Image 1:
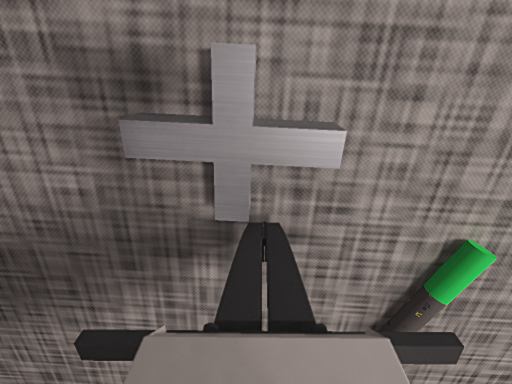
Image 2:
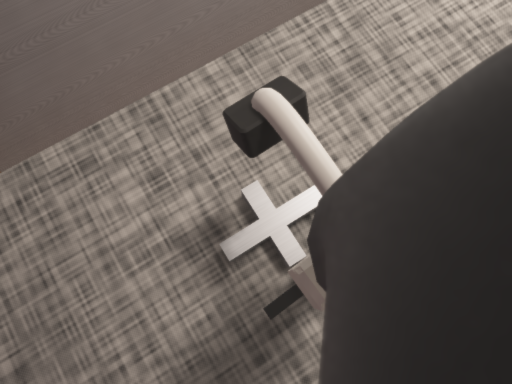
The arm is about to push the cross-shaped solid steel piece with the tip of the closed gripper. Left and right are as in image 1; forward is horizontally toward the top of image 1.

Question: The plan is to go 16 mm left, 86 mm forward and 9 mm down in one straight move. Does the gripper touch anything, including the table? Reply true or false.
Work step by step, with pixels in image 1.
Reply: Path of the gripper's tip: (263, 232) to (231, 67)
Height above the table: 11 mm to 2 mm
After 7 mm, a finger hits the cross-shaped solid steel piece at (248, 220).
Answer: true
